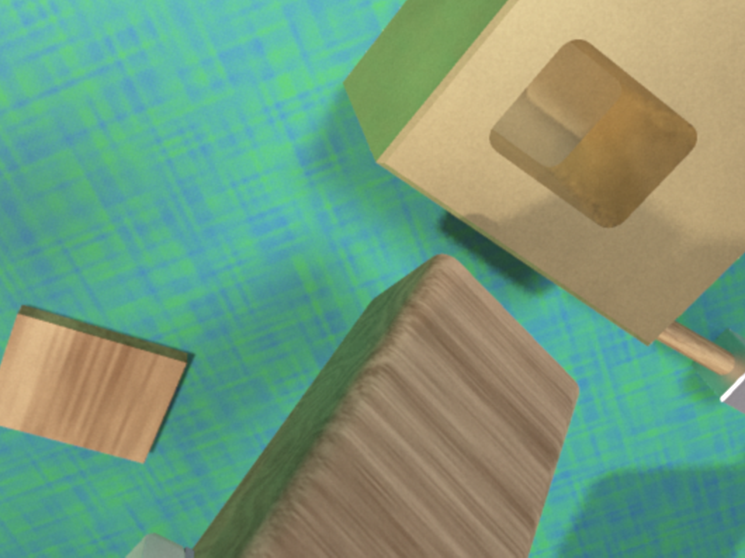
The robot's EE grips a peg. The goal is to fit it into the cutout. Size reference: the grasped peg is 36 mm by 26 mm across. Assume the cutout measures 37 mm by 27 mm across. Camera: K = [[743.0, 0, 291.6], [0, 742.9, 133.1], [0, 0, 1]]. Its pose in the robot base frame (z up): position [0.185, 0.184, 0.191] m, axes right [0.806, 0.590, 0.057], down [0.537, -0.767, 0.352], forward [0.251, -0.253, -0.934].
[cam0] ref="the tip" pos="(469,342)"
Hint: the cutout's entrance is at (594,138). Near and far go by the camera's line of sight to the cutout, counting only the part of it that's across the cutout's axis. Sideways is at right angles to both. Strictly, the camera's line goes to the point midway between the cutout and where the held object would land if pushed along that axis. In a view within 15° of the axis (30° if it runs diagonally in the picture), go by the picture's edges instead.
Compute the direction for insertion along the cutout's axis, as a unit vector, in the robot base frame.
[0.00, 0.00, -1.00]

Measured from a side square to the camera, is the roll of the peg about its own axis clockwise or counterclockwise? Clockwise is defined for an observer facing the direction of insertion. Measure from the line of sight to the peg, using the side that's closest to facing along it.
Clockwise

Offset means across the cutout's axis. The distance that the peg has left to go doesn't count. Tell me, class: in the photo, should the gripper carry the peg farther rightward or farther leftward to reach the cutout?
It should carry it farther rightward.

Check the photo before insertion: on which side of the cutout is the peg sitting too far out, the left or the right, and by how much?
The left, 42.8 mm

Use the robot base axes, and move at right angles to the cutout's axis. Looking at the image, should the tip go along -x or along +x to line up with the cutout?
+x

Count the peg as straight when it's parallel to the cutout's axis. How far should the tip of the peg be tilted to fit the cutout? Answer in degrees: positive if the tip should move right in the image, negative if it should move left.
-31°

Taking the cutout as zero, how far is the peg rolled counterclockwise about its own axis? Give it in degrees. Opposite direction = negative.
-2

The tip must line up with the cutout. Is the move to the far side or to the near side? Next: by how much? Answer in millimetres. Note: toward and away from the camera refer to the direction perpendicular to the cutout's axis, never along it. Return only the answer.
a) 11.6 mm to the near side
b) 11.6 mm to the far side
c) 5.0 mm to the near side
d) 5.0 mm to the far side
a

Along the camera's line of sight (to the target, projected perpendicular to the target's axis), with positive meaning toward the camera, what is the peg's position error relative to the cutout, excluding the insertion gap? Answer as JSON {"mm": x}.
{"mm": -11.6}

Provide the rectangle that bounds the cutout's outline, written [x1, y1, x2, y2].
[480, 30, 705, 234]

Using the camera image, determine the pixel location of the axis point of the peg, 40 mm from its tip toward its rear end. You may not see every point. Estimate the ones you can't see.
(384,508)

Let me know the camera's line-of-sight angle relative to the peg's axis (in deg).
45°

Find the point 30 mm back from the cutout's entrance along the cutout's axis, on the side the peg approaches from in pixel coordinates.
(675,204)

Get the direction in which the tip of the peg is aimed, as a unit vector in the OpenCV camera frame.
[0.51, -0.42, 0.75]

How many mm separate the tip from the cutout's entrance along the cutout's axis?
16.8 mm

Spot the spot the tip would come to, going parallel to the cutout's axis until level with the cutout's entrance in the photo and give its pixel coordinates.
(448,294)

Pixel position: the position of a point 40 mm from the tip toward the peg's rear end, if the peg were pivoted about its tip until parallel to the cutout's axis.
(548,515)
